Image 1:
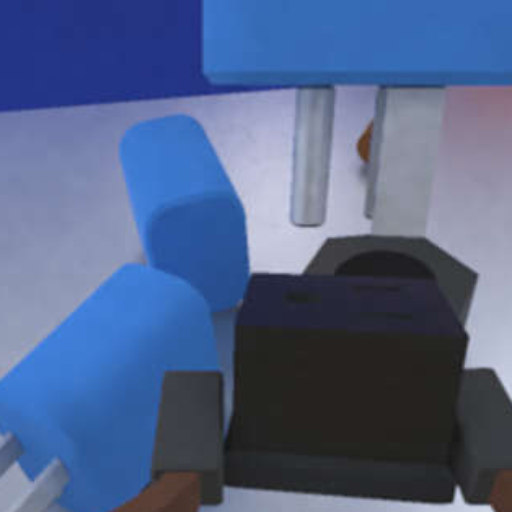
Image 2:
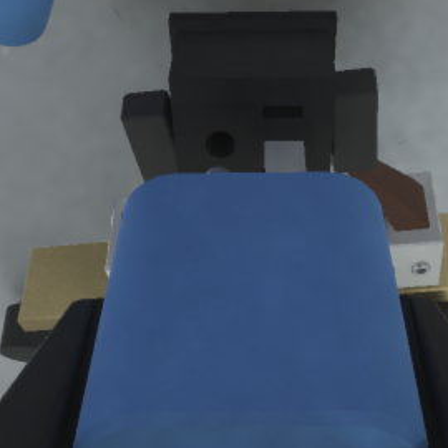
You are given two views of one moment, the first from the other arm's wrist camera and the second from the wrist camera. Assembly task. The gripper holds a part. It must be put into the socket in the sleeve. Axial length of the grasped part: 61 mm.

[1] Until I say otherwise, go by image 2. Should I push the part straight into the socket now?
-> Yes. It's lined up and straight, so push it straight in.
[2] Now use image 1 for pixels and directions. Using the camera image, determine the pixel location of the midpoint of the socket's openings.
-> (344, 299)
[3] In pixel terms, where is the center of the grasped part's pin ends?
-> (351, 226)
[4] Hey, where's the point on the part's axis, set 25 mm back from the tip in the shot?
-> (373, 7)
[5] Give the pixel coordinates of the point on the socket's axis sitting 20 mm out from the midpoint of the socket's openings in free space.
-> (359, 146)
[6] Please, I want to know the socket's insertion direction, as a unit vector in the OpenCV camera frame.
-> [0.00, 0.90, 0.43]
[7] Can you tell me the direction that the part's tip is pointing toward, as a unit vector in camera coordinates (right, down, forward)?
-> [0.00, 0.90, 0.43]
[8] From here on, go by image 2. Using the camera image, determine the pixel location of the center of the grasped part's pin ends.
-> (253, 176)
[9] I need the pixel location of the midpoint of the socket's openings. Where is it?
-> (253, 144)
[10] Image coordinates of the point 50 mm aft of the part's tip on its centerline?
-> (251, 412)
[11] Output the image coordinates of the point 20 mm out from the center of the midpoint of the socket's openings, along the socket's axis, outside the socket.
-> (253, 212)
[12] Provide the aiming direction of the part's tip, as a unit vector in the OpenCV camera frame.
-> [0.00, -0.70, 0.71]
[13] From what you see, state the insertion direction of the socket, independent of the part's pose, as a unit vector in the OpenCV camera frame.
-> [0.00, -0.70, 0.71]
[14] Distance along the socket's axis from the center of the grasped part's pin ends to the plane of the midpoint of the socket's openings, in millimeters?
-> 10 mm
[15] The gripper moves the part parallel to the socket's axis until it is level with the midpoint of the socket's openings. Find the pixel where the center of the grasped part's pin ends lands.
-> (253, 144)
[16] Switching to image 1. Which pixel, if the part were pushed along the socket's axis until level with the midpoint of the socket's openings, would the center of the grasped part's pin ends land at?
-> (344, 299)
